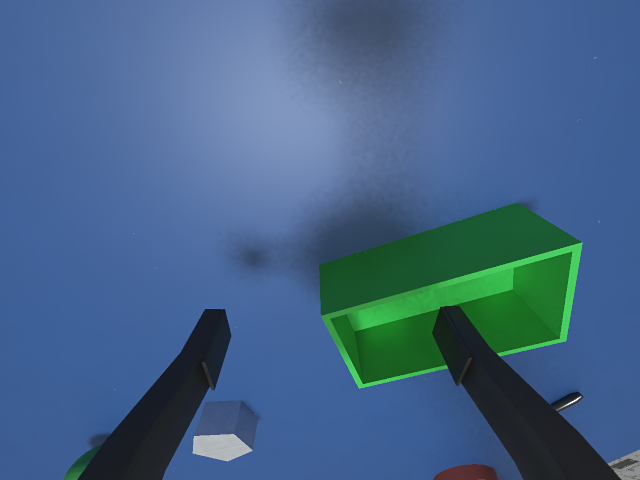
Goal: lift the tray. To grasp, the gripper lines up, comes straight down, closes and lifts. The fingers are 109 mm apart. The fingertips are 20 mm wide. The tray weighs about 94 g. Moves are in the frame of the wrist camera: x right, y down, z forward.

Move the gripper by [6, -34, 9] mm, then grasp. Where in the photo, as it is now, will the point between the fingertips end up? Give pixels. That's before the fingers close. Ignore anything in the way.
[342, 255]

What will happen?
A finger hits the tray on the way in.

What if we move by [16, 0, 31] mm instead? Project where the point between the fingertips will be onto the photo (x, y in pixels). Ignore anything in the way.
[355, 306]

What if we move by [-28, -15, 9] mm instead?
[283, 290]

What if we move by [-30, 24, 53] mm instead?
[288, 332]

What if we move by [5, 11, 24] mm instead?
[339, 327]
